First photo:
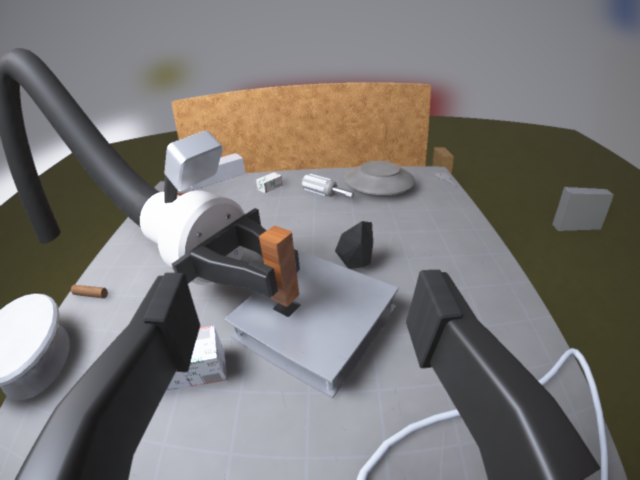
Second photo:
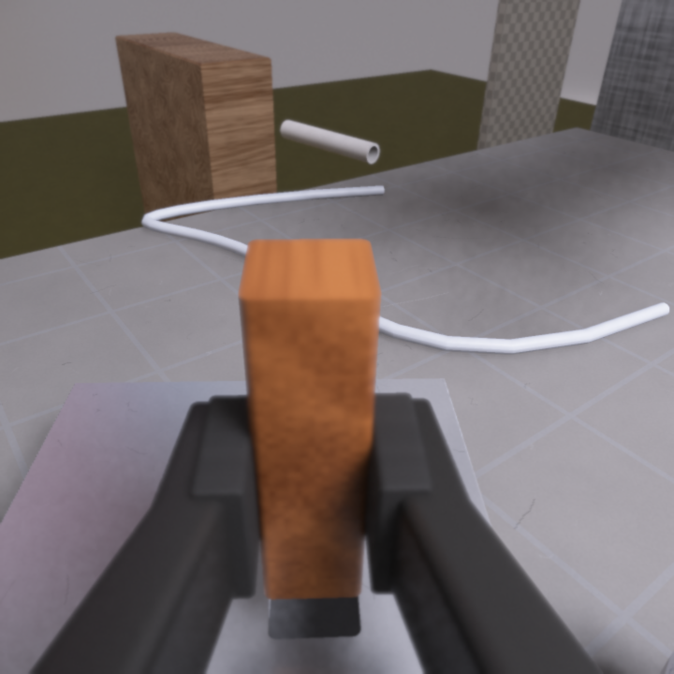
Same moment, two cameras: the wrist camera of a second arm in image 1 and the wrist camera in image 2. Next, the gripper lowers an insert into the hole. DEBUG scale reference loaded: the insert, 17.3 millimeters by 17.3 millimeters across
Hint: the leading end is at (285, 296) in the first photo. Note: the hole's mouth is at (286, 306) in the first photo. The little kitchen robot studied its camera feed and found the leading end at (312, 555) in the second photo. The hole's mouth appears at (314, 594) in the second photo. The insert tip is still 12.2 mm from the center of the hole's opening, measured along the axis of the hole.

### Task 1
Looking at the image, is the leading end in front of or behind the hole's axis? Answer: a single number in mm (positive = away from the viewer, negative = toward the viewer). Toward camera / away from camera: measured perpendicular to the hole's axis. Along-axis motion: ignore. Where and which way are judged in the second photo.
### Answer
0.1
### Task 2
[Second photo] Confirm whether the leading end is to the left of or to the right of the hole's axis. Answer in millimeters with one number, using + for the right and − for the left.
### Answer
-0.2
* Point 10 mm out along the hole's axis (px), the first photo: (285, 298)
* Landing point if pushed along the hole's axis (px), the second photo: (313, 594)
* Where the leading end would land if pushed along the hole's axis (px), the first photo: (287, 306)
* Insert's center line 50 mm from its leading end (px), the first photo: (277, 246)
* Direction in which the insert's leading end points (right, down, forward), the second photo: [-0.02, 0.83, 0.55]
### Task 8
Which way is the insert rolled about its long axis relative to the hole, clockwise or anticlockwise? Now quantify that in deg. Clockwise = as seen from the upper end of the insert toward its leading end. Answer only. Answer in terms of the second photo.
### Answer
0°
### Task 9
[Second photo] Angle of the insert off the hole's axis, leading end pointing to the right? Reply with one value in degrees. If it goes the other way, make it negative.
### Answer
0
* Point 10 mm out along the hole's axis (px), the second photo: (313, 563)
